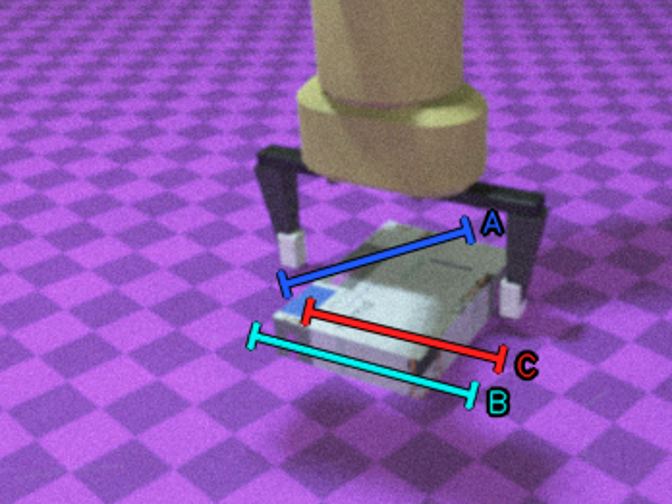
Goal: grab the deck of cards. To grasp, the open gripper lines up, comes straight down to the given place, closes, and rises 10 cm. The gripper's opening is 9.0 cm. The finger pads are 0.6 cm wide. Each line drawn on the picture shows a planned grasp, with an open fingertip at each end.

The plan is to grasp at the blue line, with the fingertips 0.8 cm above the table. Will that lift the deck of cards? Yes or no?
No
